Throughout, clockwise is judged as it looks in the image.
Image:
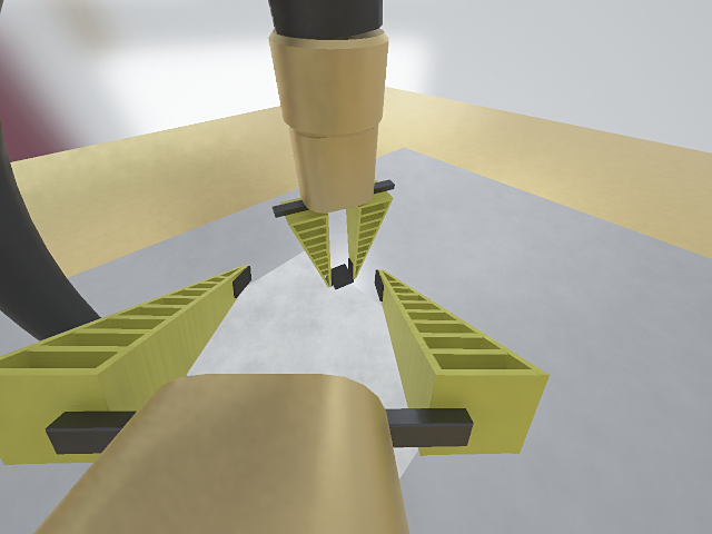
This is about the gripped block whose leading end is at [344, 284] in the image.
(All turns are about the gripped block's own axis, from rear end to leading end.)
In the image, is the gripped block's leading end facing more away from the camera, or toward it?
Toward
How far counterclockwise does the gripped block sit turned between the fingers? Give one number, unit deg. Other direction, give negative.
6
